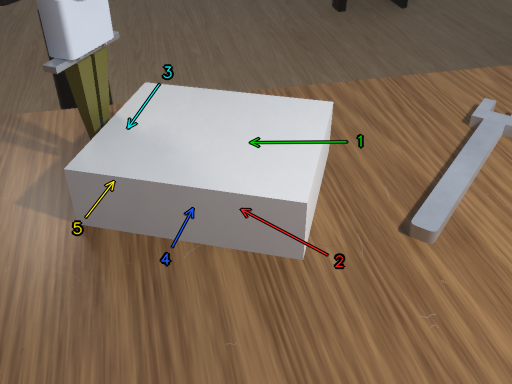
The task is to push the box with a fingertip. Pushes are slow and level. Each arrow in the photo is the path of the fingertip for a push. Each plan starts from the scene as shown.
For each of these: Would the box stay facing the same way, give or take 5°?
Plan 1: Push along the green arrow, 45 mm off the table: Yes
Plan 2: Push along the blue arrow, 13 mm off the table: Yes
